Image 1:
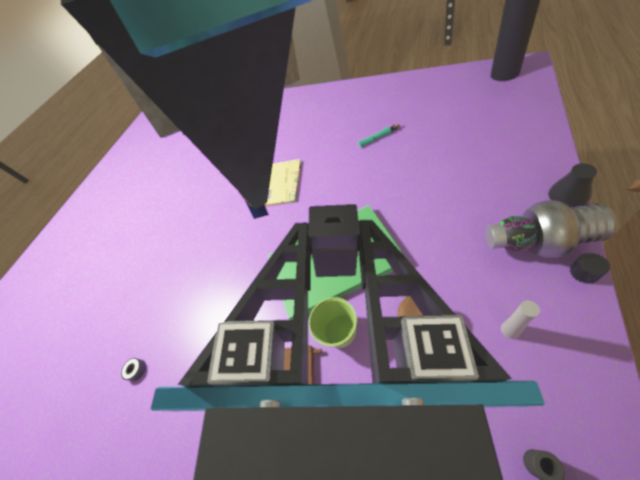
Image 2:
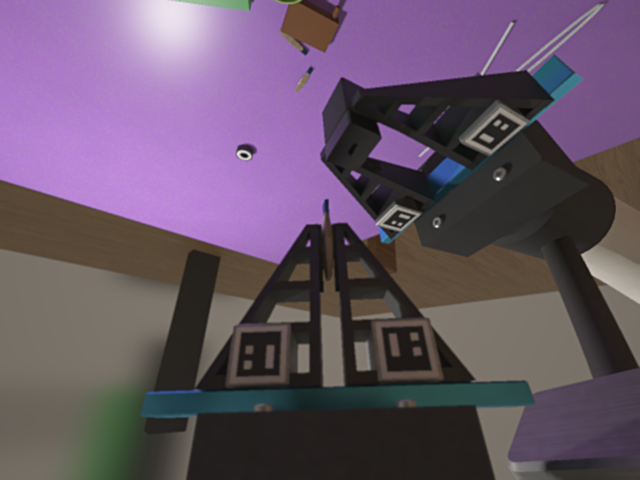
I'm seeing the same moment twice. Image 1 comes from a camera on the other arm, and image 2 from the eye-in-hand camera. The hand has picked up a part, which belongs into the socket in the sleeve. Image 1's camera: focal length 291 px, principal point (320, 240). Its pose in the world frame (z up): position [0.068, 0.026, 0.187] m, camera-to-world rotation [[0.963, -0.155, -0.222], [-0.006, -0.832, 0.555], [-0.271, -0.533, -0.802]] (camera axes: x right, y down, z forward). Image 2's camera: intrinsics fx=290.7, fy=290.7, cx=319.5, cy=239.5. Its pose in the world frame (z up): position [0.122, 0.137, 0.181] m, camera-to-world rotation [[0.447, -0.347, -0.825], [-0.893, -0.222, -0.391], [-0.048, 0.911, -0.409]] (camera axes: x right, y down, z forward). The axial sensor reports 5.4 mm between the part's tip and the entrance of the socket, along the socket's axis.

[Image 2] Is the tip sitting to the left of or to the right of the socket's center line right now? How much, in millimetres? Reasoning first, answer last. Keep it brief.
Tip at (325, 202), socket at (353, 149)
Gap along the axis ≈ 5.4 mm
Pushed straight in, it lands at (324, 193)
Its miss has a component of 33.5 px to the left
Scale that way ≈ 2.47 px/mm
Offset = 33.5 / 2.47 = 13.6 mm
Answer: 13.6 mm left
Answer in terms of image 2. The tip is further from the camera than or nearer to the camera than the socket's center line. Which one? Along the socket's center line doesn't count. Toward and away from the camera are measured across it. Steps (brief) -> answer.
Image 2: tip at (325, 202), socket at (353, 149)
Image 1: tip at (261, 215), socket at (333, 219)
Let g be the gap along the axis, d the offset away from image 2's camera, and s the offset to the right in image 2
s ≈ -13.6 mm
In image 2 it looks 18.8 mm out along the axis: 0.63 g + 0.78 d + 0.07 s = 18.8
In image 1 it looks 2.6 mm out along the axis: 0.61 g - 0.45 d - 0.65 s = 2.6
Solving: g = 5.3 mm, d = 21.0 mm
Answer: further
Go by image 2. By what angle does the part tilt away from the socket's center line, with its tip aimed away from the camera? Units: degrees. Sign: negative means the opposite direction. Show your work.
Tip at (325, 202)
30 mm back along its center line: (328, 264)
If it were straight, that would be at (330, 262)
The difference has a component of 1.7 px further from the camera
At about 1.37 px/mm, that's 1.7 / 1.37 = 1.2 mm
Its tail end leans asin(1.2 / 30) = 2° that way, so its tip points nearer to the camera
Answer: -2
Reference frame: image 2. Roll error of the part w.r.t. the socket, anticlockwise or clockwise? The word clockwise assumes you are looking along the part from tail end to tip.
anticlockwise
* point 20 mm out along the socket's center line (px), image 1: (331, 180)
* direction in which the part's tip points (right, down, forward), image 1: [0.11, 0.55, 0.83]
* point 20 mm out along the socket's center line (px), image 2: (359, 187)
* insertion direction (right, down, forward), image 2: [-0.05, -0.82, 0.57]
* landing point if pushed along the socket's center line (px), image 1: (264, 224)
